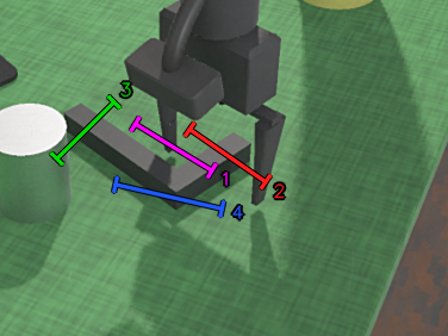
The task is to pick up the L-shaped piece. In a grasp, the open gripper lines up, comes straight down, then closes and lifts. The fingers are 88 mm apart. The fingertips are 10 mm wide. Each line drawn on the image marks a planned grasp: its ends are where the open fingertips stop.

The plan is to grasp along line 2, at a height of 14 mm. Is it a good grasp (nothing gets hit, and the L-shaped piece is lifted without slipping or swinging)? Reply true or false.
true
